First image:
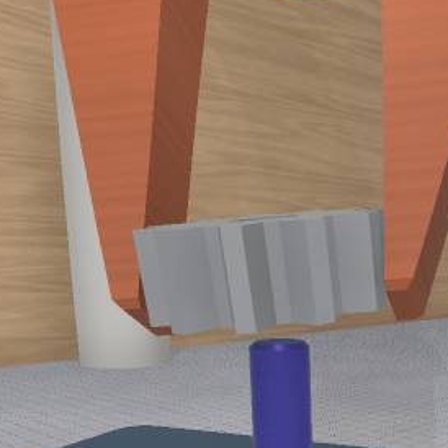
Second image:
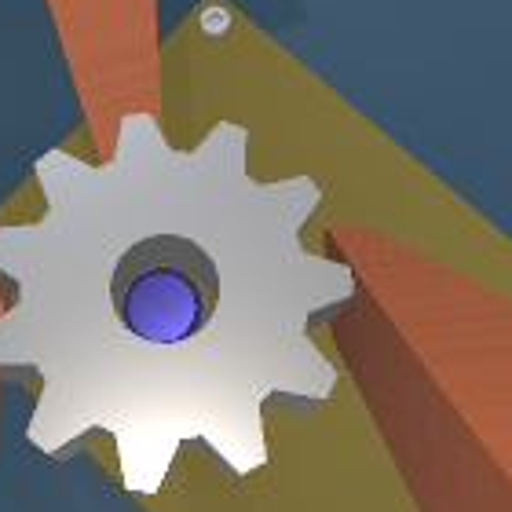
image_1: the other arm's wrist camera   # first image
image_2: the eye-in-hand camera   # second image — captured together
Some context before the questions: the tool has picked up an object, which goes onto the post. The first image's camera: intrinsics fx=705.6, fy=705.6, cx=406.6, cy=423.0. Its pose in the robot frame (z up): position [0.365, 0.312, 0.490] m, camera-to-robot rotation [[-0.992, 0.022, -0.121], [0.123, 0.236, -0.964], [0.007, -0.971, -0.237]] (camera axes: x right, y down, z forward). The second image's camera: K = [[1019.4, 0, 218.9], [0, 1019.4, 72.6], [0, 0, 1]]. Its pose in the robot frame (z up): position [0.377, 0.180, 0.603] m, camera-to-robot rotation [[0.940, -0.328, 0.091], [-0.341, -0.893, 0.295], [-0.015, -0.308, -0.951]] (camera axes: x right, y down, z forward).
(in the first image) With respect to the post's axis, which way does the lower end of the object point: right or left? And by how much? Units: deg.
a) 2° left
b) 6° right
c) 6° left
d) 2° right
b
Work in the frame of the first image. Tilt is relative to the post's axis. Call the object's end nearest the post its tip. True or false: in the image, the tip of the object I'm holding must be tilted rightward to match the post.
False
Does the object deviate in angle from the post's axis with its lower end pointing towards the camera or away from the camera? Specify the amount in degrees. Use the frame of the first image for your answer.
4° away
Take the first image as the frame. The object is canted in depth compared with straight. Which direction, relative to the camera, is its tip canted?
Away from the camera
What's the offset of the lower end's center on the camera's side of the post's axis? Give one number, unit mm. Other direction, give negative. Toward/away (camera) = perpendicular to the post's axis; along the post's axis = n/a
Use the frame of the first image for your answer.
-1.5
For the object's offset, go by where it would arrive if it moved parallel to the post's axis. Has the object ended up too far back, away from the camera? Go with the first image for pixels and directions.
Yes
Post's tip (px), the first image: [279, 341]
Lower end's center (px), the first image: [276, 308]
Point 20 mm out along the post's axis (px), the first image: [274, 214]
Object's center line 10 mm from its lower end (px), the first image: [267, 246]
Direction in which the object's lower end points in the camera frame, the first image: [0.08, 0.94, 0.33]
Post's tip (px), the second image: [161, 307]
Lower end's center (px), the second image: [165, 314]
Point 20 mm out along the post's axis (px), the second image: [148, 290]
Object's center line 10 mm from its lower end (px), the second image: [165, 296]
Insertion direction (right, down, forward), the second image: [0.02, 0.31, 0.95]
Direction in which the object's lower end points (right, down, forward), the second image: [-0.04, 0.41, 0.91]
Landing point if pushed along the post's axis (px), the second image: [168, 317]
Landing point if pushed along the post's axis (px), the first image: [277, 340]
